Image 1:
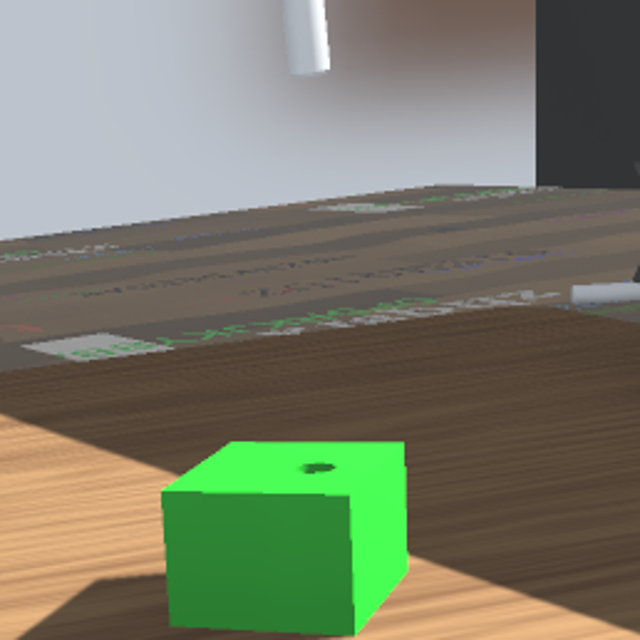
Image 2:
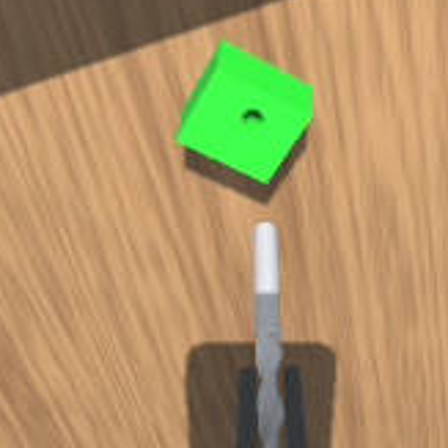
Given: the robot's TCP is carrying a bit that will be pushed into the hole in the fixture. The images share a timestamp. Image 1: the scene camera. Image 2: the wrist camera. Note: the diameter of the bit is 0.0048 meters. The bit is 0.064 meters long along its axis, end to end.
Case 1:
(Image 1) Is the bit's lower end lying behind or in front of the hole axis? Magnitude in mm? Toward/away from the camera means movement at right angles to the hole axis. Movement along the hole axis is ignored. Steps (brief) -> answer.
Image 1: leading end at (310,75), hole at (314,468)
Image 2: leading end at (265,229), hole at (252,118)
Let g be the gap along the axis, d the offset away from image 1's camera, and s the offset to the right in image 1
s ≈ 1.6 mm
In image 1 it looks 45.5 mm out along the axis: 0.97 g + 0.23 d = 45.5
In image 2 it looks 4.2 mm across the axis (right is positive): -0.99 d + 0.15 s = 4.2
Solving: g = 47.9 mm, d = -4.0 mm
Answer: In front, 4.0 mm
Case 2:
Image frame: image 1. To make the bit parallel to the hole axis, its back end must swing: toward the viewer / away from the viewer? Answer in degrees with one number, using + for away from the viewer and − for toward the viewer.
+3
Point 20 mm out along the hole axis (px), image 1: (307,310)
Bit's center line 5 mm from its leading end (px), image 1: (305,31)
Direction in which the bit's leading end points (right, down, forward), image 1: [0.15, 0.93, 0.34]
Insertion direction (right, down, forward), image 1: [0.08, 0.95, 0.29]
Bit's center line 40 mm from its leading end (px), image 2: (269,391)
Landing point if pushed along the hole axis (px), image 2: (269,116)
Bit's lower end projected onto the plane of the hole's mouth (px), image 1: (327,474)
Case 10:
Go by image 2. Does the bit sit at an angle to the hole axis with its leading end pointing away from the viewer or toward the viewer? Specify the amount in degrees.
Toward, 4°
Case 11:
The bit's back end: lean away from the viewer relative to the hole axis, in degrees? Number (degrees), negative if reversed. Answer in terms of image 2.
+4
